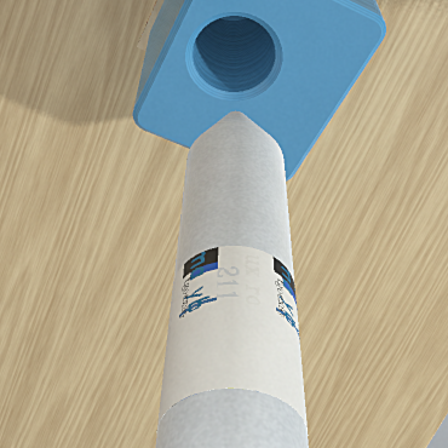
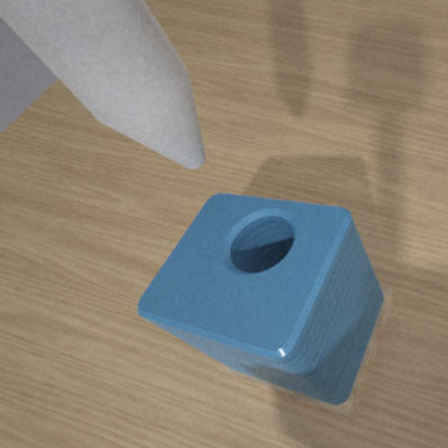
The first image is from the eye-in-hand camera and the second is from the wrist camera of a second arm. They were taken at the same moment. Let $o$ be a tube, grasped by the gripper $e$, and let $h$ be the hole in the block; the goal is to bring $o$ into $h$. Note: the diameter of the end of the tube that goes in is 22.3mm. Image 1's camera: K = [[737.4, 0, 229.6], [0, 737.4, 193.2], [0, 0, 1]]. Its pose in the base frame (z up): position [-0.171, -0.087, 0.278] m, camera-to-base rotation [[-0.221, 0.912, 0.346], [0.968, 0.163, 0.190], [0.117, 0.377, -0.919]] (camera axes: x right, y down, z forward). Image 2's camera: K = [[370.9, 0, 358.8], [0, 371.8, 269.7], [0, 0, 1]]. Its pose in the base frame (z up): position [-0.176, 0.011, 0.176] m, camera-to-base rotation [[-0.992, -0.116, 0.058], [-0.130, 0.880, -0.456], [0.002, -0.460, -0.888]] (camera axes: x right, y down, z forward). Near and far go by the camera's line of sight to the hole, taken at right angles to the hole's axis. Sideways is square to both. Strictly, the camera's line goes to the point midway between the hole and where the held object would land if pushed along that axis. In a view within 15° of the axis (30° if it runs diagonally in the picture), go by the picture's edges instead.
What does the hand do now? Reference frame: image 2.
It's lined up and straight, so push it straight in.
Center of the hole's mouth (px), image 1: (234, 58)
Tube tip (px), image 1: (235, 120)
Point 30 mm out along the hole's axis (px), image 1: (234, 109)
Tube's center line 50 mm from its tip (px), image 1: (234, 250)
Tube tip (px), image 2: (196, 161)
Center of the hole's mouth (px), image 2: (259, 239)
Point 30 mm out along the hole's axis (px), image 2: (208, 176)
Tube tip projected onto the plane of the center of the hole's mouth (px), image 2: (259, 240)
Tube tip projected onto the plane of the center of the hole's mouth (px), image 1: (234, 58)
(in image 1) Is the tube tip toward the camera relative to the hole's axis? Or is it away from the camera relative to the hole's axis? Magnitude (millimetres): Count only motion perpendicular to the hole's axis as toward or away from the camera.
0 mm
